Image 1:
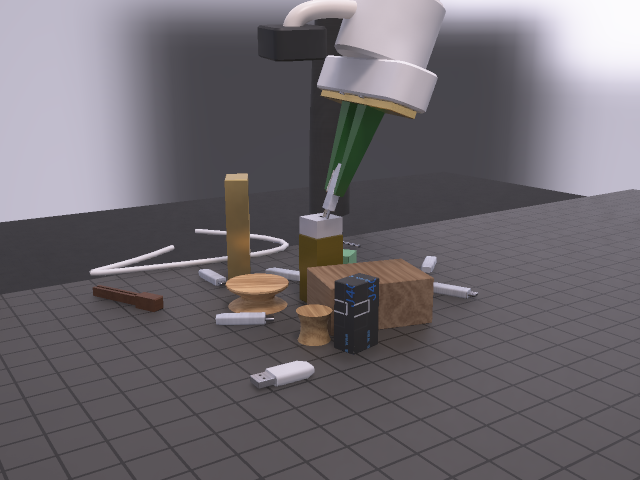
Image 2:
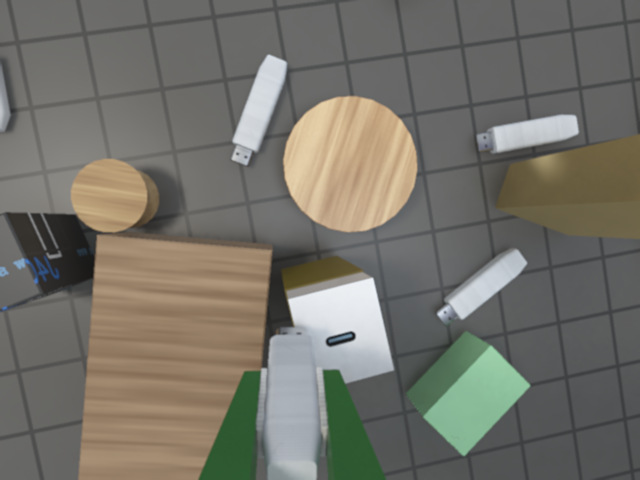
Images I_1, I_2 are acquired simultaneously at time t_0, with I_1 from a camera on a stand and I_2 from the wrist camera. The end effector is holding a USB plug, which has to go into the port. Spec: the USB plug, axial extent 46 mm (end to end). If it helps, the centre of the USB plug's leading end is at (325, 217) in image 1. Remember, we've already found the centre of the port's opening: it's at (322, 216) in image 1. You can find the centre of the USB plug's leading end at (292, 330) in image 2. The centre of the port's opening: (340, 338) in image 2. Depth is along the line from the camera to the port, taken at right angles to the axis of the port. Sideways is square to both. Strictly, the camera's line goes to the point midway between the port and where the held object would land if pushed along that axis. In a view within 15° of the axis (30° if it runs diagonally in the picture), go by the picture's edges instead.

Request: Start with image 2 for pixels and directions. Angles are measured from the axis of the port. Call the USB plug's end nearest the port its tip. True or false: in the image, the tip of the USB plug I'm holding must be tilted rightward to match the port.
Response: False
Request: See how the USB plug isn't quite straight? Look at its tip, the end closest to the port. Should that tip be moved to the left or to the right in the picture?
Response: Left
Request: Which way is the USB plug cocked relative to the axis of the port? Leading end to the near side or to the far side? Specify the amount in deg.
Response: Near side, 18 degrees
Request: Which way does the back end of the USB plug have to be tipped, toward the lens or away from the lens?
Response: Toward the lens
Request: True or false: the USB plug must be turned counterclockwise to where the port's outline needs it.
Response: True
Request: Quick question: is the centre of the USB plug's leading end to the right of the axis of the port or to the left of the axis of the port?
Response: Left
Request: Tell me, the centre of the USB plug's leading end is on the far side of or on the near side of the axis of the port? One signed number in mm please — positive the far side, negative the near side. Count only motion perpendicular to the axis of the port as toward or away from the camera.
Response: -8
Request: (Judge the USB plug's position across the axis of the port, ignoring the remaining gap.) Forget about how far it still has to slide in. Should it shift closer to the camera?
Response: No
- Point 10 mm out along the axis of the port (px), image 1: (322, 205)
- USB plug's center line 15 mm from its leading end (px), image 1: (331, 200)
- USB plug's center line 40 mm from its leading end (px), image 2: (292, 448)
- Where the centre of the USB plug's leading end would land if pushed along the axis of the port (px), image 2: (291, 328)
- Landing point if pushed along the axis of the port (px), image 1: (325, 220)
